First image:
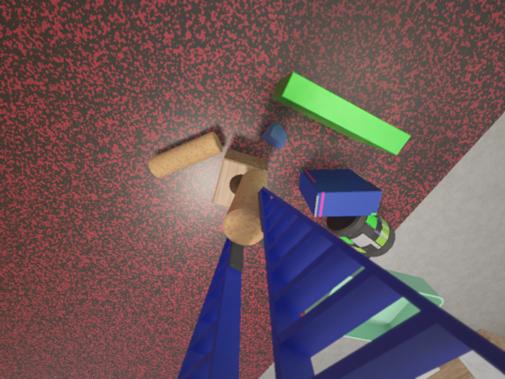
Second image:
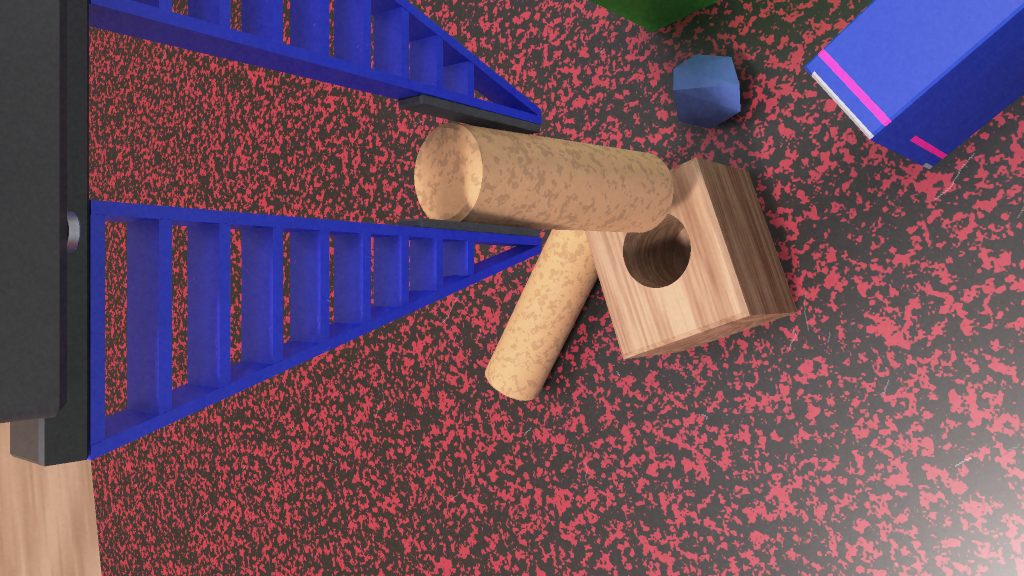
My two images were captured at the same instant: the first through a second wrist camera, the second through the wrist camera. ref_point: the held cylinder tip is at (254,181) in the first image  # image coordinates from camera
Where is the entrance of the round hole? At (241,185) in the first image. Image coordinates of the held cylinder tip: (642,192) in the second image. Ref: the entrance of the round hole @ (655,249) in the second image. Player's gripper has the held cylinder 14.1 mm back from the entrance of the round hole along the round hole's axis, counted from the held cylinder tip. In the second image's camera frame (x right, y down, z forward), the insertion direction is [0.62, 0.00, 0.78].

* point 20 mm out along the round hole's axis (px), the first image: (240,195)
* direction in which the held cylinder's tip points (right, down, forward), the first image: [0.08, -0.37, 0.93]
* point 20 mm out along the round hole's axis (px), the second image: (618,247)
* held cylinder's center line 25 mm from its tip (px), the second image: (581,187)
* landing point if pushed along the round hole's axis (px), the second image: (667,197)
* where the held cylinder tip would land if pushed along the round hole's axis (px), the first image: (254,175)
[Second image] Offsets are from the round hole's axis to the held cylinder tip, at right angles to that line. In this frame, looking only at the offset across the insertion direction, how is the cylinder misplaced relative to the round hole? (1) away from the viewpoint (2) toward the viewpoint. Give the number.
2
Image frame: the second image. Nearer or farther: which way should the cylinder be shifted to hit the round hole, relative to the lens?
Farther
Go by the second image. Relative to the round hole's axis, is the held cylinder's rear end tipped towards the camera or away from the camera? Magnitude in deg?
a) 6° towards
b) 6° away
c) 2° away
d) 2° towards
b
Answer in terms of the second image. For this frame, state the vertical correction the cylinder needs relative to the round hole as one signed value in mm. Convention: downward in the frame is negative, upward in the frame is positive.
-14.8 mm
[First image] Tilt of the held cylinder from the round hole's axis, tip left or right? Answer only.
right
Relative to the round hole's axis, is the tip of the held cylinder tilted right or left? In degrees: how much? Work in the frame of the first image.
6° right
